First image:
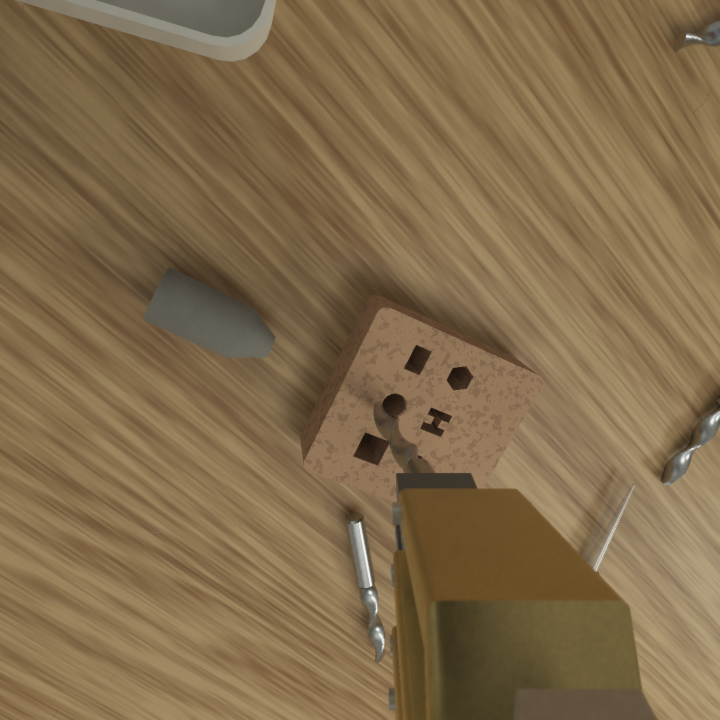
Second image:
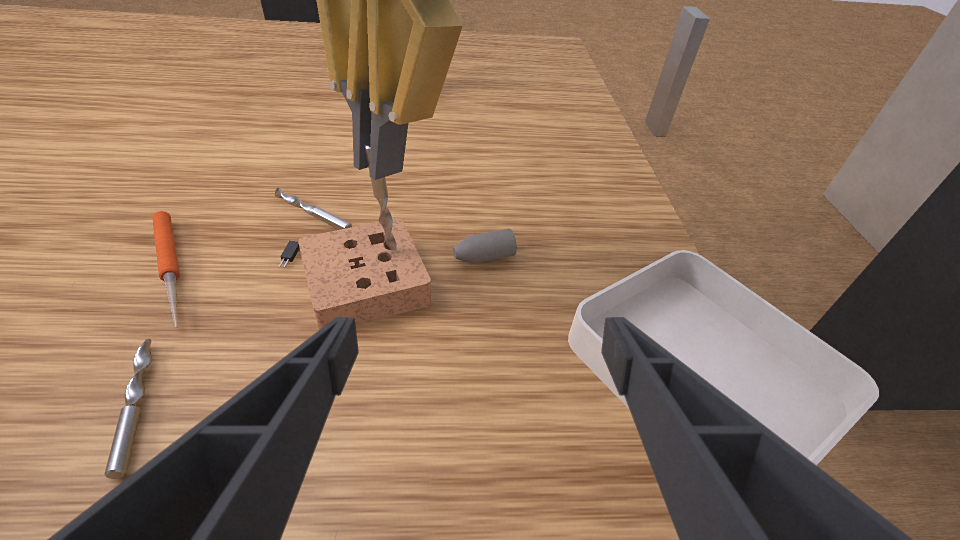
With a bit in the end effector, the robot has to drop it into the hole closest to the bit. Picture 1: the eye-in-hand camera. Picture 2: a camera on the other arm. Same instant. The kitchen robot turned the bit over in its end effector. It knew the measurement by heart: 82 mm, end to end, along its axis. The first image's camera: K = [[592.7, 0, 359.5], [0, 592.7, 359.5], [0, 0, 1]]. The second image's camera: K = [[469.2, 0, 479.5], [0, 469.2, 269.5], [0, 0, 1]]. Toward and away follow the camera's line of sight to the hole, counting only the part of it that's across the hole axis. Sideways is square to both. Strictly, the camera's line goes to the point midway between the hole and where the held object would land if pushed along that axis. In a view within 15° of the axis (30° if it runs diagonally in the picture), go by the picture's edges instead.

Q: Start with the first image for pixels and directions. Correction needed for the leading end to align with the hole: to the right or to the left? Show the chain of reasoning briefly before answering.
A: Leading end at (380, 411), hole at (394, 405)
Gap along the axis ≈ 3.6 mm
Pushed straight in, it lands at (379, 408)
Its miss has a component of 14.7 px to the left
Scale that way ≈ 2.55 px/mm
Offset = 14.7 / 2.55 = 5.8 mm
Answer: right

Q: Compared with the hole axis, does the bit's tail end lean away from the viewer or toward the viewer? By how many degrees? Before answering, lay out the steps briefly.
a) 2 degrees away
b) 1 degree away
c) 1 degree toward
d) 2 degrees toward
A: Leading end at (380, 411)
30 mm back along its center line: (403, 447)
If it were straight, that would be at (397, 446)
The difference has a component of 3.5 px away from the viewer
At about 2.6 px/mm, that's 3.5 / 2.6 = 1.3 mm
Its tail end leans asin(1.3 / 30) = 2° that way, so its leading end points toward the viewer
Answer: a

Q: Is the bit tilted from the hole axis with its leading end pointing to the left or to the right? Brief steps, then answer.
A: Leading end at (380, 411)
30 mm back along its center line: (403, 447)
If it were straight, that would be at (397, 446)
The difference has a component of 4.2 px to the right
At about 2.95 px/mm, that's 4.2 / 2.95 = 1.4 mm
Its tail end leans asin(1.4 / 30) = 3° that way, so its leading end points to the left
Answer: left

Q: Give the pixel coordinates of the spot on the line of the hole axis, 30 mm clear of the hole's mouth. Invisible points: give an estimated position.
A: (412, 438)

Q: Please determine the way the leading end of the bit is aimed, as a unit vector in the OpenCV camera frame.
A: [-0.22, -0.32, 0.92]

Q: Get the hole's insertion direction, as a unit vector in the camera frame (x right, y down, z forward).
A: [-0.16, -0.31, 0.94]

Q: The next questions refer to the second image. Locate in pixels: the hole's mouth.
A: (384, 256)

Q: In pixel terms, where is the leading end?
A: (390, 248)

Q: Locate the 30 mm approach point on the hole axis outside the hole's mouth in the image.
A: (381, 222)

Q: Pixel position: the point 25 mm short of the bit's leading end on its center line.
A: (385, 220)

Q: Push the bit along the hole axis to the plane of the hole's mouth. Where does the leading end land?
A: (390, 251)
